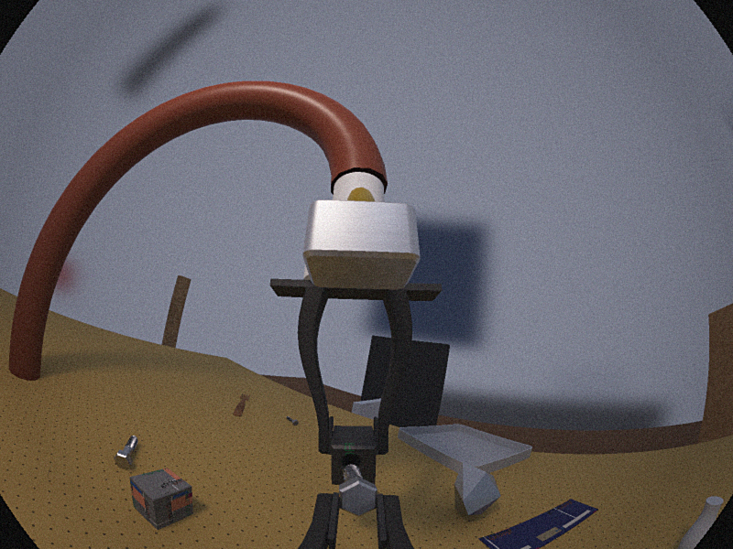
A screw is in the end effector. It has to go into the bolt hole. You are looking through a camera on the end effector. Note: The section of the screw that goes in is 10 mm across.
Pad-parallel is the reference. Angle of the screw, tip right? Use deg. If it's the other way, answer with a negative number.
-5

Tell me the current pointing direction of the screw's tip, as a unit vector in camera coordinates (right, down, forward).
[-0.11, 0.46, 0.88]

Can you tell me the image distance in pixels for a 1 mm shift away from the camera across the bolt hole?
1.3

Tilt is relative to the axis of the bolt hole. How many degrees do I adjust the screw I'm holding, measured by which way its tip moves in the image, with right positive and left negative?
3°

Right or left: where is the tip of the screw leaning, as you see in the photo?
left

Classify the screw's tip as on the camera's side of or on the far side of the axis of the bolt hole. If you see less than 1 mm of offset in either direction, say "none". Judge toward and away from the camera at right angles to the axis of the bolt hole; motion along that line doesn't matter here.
far side

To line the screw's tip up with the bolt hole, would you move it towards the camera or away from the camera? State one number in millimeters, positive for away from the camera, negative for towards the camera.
-2.3

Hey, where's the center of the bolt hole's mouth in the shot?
(351,463)

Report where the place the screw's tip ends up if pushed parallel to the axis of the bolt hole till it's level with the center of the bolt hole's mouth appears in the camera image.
(351,466)

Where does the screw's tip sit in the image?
(351,471)

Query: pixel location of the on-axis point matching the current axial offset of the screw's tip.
(351,468)

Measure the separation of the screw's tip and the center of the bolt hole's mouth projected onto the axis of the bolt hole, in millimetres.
6.6

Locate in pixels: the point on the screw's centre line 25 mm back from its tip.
(354,483)

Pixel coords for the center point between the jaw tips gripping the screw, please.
(357,499)

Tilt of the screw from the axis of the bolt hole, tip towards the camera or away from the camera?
away

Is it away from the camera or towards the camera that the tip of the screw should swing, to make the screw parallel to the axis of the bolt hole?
towards

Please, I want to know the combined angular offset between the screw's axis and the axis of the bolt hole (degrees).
17
